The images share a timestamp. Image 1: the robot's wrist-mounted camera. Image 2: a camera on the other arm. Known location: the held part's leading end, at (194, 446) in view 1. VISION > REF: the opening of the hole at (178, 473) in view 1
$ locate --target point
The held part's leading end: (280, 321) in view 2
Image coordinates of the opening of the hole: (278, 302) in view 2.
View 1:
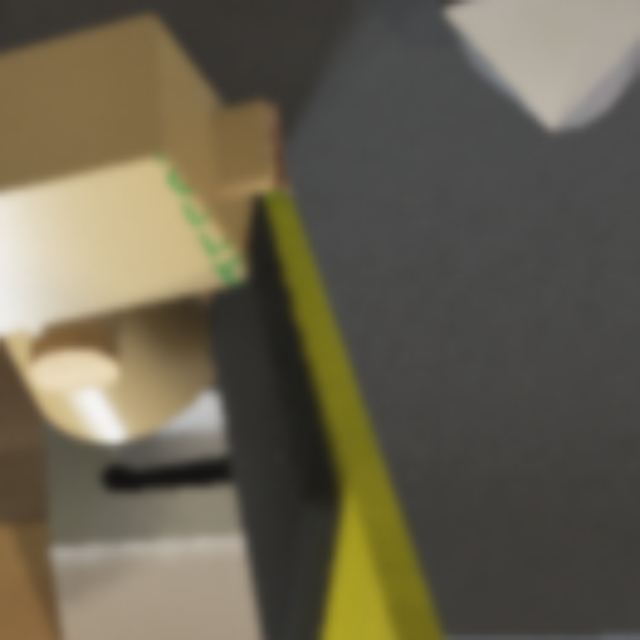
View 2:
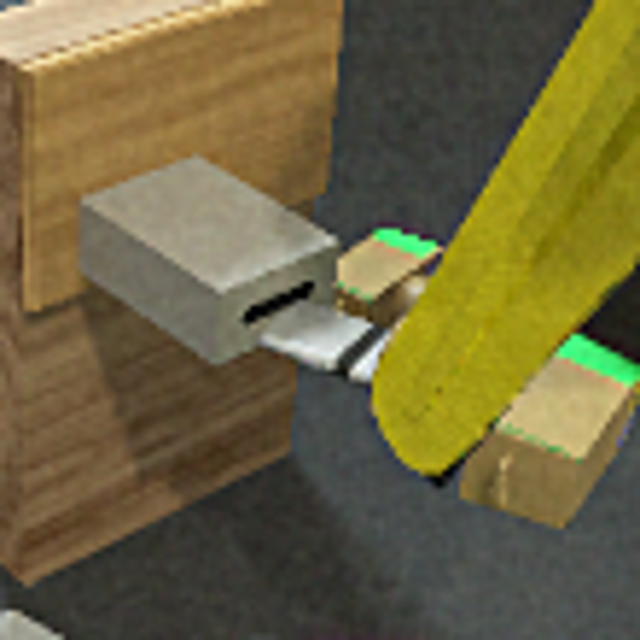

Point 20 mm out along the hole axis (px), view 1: (180, 375)
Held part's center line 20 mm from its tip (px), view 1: (126, 357)
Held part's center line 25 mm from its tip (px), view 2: (422, 374)
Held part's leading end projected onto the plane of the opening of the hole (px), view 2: (270, 314)
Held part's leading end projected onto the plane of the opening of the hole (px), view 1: (193, 458)
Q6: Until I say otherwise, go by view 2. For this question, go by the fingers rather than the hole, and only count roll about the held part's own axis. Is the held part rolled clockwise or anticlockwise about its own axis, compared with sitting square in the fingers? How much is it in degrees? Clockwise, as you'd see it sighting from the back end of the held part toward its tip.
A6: 0 degrees
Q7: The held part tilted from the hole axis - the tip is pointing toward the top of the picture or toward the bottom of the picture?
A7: Down
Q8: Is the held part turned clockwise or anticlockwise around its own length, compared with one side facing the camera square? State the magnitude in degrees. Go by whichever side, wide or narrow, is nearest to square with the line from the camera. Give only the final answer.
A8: 33 degrees anticlockwise
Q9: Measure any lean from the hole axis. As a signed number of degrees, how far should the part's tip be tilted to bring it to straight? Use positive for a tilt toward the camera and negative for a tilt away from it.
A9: -14°
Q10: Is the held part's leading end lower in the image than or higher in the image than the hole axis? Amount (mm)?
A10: 2.4 mm lower
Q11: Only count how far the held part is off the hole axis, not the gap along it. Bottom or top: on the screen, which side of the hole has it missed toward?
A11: bottom
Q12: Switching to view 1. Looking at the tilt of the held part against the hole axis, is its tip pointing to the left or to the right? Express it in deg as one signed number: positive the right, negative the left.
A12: 19
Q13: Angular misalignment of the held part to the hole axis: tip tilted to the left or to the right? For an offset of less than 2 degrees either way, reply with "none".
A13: Right
